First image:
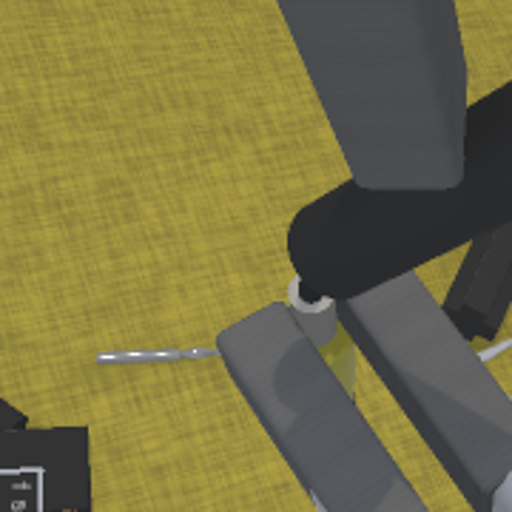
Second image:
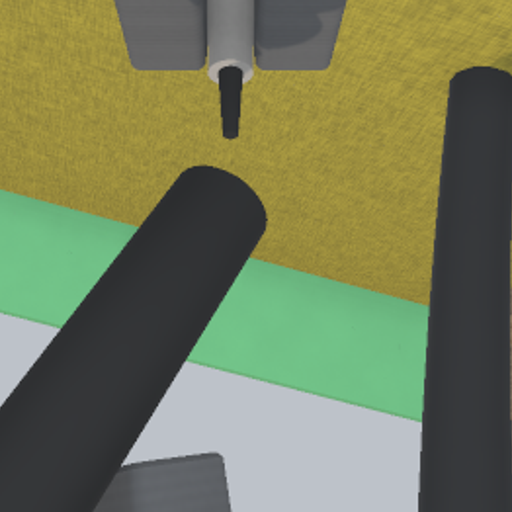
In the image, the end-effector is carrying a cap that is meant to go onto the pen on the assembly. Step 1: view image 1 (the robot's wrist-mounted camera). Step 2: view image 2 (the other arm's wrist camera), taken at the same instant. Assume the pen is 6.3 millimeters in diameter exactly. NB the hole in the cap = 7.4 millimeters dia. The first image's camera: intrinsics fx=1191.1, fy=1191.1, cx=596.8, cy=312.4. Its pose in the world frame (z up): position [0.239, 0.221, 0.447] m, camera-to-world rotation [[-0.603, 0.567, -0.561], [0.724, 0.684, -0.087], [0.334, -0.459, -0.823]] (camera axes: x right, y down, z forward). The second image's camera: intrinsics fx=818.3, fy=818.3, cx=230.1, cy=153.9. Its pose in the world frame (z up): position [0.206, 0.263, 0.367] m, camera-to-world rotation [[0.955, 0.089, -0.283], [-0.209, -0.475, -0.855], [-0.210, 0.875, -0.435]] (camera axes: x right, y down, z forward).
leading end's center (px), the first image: (331, 251)
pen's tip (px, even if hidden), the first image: (309, 265)
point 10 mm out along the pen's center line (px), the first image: (306, 232)
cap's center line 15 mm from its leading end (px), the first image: (410, 208)
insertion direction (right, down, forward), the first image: [-0.20, 0.33, 0.92]
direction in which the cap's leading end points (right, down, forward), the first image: [-0.68, 0.25, 0.68]
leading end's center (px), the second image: (221, 204)
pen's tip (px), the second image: (230, 135)
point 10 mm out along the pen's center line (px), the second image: (230, 211)
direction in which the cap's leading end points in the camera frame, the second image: [0.43, -0.60, 0.67]
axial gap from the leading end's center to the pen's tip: 10.8 mm
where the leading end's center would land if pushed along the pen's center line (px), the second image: (222, 119)
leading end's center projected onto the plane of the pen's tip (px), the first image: (332, 285)
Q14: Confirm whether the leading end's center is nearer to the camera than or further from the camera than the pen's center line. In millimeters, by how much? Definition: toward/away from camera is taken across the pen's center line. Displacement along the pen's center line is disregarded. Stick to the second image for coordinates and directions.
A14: 3.5 mm nearer
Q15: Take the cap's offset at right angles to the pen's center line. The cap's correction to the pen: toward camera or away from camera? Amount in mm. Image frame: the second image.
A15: Away from camera, 3.5 mm.
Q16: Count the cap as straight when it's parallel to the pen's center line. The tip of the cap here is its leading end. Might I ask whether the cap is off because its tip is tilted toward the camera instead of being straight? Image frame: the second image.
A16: No
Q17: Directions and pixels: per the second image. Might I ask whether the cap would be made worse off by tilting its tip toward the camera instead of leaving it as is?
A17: No
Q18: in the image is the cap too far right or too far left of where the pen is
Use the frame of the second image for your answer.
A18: too far left
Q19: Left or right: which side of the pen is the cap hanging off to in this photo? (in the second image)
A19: left
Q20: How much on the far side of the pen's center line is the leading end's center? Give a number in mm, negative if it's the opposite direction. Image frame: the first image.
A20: -2.6
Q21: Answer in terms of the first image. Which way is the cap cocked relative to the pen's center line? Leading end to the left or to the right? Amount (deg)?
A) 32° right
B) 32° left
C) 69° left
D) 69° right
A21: B
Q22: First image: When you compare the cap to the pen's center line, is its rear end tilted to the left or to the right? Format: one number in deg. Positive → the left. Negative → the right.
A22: -32
